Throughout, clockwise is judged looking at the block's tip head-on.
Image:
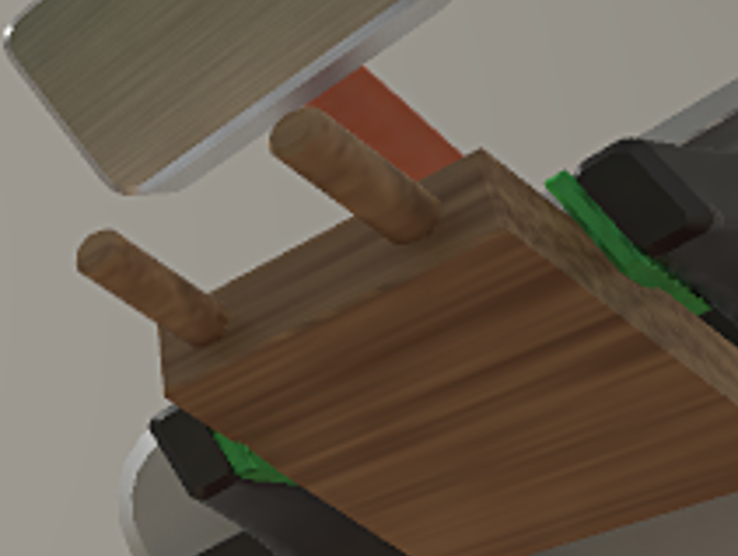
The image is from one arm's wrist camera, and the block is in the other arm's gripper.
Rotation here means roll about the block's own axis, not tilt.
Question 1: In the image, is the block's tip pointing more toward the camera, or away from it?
toward

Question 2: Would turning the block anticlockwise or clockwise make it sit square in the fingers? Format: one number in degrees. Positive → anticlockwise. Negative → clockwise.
11.2
